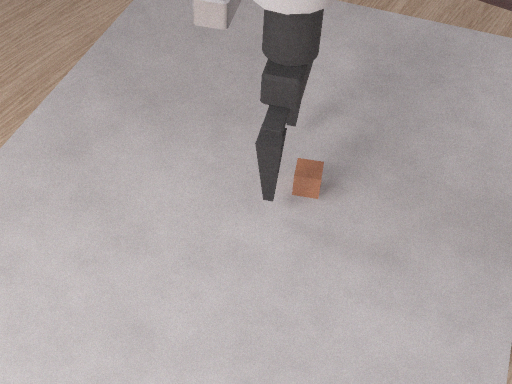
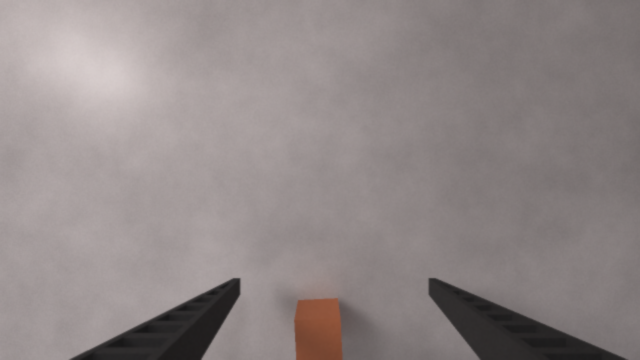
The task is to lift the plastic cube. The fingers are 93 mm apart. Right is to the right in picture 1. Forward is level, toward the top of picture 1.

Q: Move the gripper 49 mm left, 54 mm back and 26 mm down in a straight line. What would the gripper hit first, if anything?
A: The table
